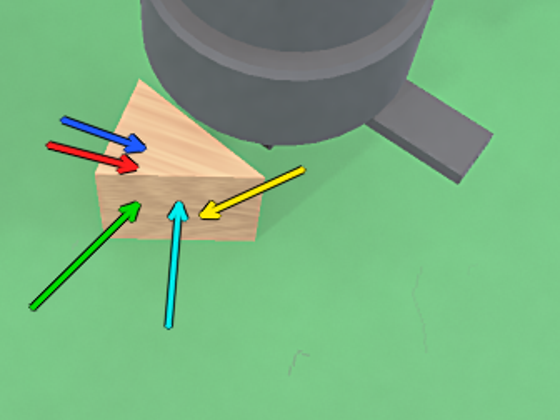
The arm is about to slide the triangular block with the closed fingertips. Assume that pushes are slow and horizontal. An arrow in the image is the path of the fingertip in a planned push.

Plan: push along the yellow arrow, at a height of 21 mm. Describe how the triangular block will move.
It slides, and turns clockwise by about 55° (seen from above).
